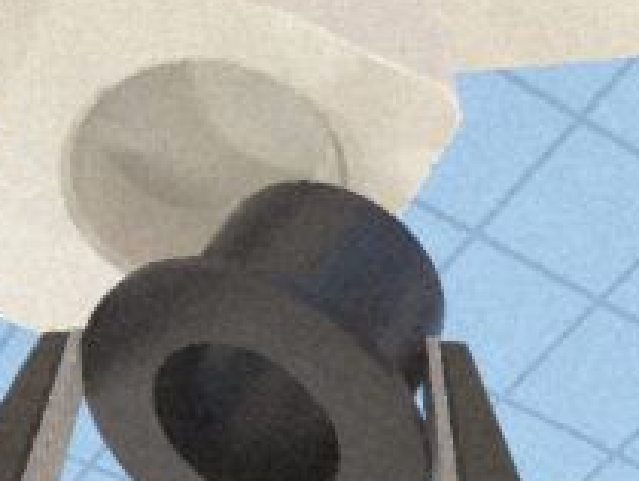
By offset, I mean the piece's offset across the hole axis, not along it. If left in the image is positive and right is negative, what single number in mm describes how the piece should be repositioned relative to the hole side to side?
+19 mm
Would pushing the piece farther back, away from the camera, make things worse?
Yes
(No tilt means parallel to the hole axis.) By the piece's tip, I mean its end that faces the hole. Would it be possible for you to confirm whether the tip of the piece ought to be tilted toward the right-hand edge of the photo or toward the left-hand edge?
It ought to be tilted toward the left-hand edge.
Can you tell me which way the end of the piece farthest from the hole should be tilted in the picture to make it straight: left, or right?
Right
